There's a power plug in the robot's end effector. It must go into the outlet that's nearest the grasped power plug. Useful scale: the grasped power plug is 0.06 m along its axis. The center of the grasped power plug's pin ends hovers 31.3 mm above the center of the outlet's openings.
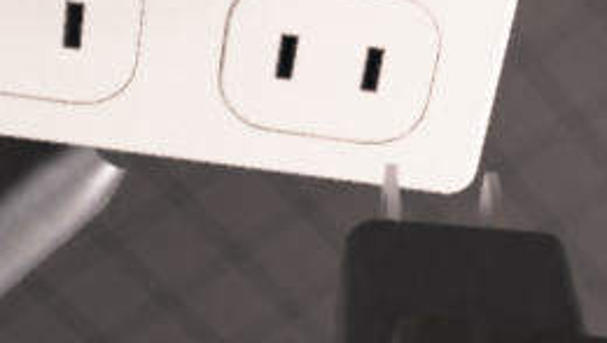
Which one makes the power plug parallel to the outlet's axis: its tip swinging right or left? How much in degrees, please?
0°

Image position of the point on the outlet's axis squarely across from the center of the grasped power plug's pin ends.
[326, 171]

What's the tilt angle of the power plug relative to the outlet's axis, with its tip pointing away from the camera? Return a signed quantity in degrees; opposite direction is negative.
-3

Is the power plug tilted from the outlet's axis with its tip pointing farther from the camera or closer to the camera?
Closer

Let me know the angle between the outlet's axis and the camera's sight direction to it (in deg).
25°

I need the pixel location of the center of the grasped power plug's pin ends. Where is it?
[437, 187]

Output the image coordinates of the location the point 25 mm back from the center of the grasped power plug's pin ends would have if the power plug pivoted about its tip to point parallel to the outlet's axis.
[453, 306]

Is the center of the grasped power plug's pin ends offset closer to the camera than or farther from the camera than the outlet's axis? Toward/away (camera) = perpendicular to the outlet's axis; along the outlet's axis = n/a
Farther

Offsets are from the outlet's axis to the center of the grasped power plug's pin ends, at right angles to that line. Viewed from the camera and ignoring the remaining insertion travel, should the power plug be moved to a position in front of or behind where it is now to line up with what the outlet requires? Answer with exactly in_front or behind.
in_front

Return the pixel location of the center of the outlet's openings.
[329, 63]

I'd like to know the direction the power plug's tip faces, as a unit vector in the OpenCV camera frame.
[-0.10, -0.45, 0.89]

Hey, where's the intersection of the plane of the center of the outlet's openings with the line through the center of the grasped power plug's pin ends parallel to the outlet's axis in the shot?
[423, 78]

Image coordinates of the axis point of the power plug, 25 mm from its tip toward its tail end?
[452, 315]
